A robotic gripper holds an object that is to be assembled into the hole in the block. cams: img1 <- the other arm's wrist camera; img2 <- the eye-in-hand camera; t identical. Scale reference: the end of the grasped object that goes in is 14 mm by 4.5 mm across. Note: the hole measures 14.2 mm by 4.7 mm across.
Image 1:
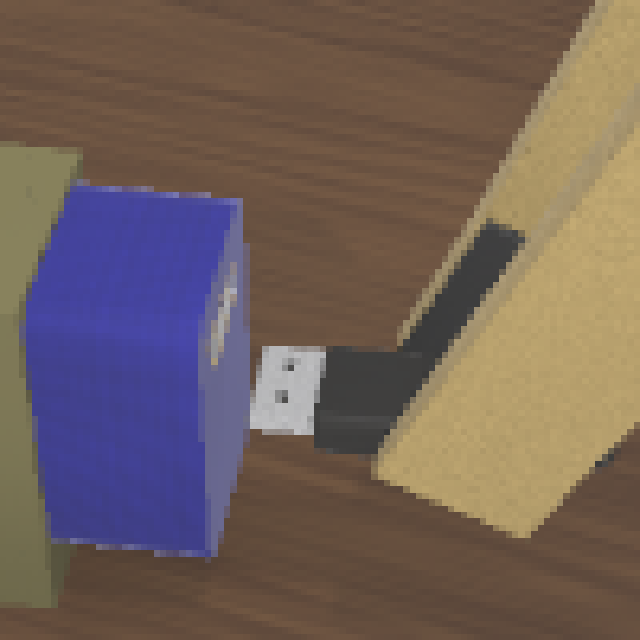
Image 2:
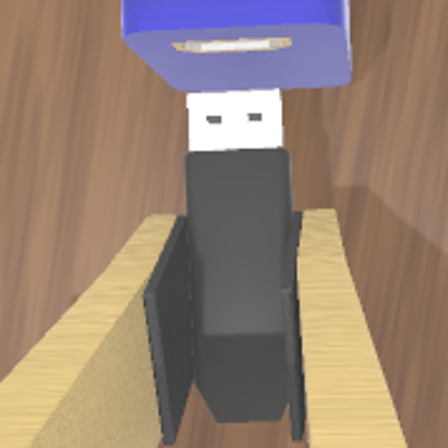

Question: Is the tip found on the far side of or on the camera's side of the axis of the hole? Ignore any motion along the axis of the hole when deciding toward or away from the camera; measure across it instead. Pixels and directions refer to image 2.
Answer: far side
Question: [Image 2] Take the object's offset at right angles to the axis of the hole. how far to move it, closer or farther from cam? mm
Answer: closer, 11 mm
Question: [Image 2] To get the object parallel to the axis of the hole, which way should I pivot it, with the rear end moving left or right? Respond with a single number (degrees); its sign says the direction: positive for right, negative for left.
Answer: 0
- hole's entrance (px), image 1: (222, 321)
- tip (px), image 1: (256, 390)
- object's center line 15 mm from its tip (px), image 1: (363, 401)
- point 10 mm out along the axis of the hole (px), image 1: (294, 328)
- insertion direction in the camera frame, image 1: [-0.99, -0.10, 0.07]
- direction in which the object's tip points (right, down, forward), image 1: [-0.99, -0.10, 0.06]
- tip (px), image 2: (235, 93)
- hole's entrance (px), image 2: (233, 45)
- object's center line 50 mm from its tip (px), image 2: (249, 417)
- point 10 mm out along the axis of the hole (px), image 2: (236, 116)
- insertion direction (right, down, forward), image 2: [-0.03, -1.00, -0.03]
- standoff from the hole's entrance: 5 mm
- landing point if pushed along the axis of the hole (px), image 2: (234, 62)
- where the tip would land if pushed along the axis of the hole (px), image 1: (223, 386)
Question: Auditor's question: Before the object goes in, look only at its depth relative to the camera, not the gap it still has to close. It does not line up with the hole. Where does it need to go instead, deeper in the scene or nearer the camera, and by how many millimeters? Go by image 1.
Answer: Nearer the camera, 7 mm
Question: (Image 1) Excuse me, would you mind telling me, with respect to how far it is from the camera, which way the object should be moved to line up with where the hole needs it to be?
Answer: Nearer the camera
